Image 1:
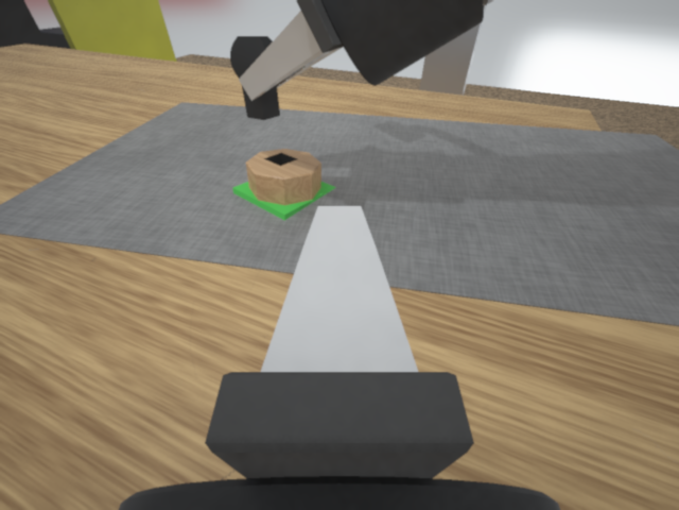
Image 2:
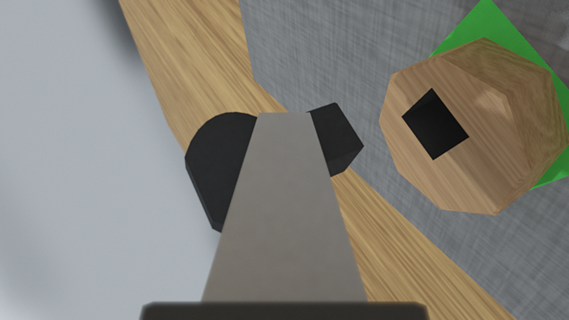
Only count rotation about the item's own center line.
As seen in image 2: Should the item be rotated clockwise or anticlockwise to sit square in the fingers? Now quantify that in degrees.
Anticlockwise, 20 degrees
